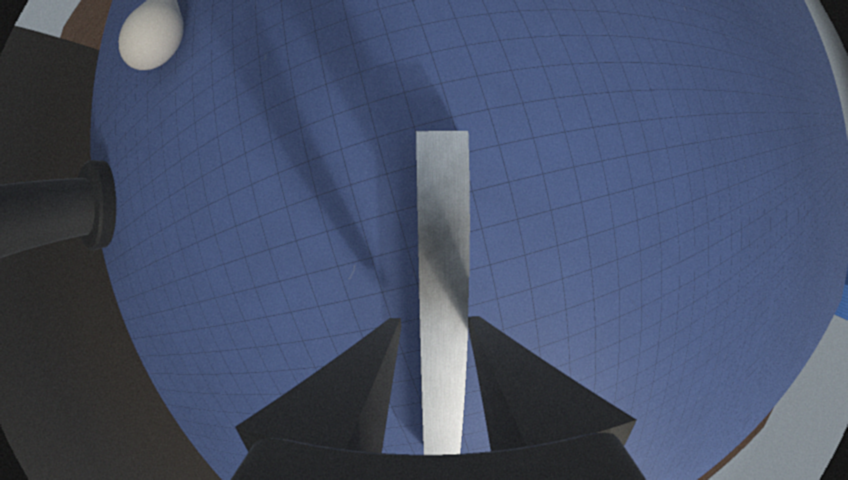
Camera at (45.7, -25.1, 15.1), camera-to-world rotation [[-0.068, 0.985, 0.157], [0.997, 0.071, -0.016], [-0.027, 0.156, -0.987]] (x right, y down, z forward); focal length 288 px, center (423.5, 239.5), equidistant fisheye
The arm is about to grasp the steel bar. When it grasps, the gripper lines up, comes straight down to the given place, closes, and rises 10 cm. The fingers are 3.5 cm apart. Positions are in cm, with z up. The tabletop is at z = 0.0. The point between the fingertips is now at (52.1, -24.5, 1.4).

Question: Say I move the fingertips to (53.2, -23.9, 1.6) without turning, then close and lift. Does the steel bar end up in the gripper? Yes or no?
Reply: Yes

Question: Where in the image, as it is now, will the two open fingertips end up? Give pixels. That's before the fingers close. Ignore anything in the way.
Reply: (412, 343) and (478, 341)

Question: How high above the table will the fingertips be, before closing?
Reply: 1.6 cm
